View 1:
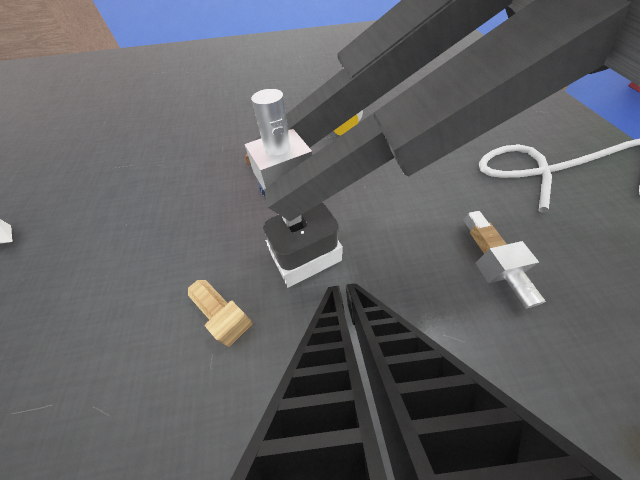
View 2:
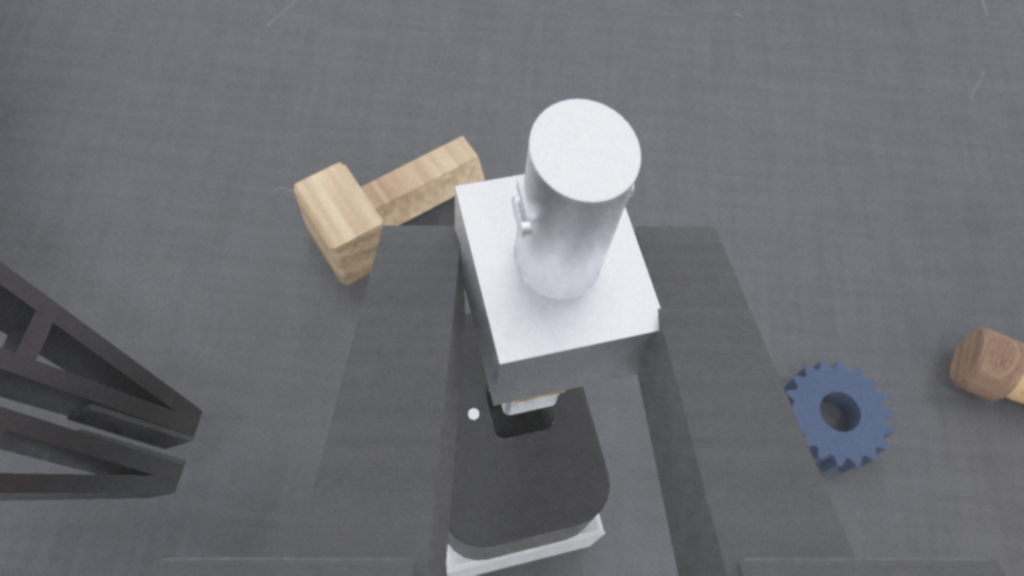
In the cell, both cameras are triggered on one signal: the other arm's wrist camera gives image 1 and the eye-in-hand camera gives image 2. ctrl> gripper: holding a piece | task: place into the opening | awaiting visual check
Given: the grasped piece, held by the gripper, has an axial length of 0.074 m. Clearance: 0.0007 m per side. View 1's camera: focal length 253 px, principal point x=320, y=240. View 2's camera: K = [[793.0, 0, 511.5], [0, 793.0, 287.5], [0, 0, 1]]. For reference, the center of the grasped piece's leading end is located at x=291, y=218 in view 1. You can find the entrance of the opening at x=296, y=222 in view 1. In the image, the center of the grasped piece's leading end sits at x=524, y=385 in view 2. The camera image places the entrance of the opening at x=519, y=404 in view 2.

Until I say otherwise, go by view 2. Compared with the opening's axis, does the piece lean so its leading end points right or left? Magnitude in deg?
0°
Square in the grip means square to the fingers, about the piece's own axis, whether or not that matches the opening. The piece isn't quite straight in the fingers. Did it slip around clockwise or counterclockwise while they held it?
It slipped around counterclockwise, 14 degrees.
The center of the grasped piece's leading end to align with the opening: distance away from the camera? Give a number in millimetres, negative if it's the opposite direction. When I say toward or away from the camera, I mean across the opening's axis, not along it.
-2.4
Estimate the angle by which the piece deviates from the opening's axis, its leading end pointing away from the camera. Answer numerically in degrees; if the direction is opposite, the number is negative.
0
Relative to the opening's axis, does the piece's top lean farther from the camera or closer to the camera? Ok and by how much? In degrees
0°
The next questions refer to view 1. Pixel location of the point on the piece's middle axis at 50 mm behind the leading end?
x=278, y=149
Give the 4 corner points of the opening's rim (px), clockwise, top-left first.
x=284, y=220, x=300, y=213, x=308, y=225, x=292, y=232
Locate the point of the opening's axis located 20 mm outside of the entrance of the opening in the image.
x=292, y=201
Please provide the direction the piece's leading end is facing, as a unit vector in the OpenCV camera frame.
[0.03, 0.56, 0.83]
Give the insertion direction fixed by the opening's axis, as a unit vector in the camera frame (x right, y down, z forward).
[0.03, 0.55, 0.83]
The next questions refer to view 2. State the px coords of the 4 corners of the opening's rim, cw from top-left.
x=483, y=382, x=541, y=369, x=557, y=426, x=497, y=440
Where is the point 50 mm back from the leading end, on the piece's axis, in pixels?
x=556, y=259
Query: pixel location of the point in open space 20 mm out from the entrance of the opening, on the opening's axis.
x=528, y=368
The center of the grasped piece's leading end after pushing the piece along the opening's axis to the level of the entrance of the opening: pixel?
x=522, y=392
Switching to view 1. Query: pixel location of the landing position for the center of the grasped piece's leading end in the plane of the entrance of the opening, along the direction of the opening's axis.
x=292, y=223
